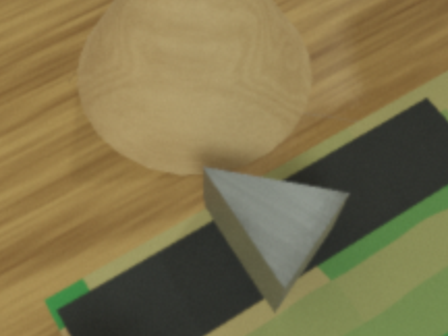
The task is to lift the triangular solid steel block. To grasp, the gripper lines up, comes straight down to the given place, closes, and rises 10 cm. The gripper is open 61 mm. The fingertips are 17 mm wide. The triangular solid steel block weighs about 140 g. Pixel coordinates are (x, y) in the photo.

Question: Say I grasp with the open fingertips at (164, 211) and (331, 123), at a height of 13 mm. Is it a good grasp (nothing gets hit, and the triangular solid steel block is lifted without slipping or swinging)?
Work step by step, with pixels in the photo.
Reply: Way in: clear.
The fingers overlap it by 14 mm from their tips.
Width at the pads: 7 mm
Once gripped, the pads press on it about 25° from head-on.
Weight: about 140 g
Center of mass: (273, 232), 20 mm horizontally from the middle of where it's gripped
The pads can hold that.
Answer: Yes.
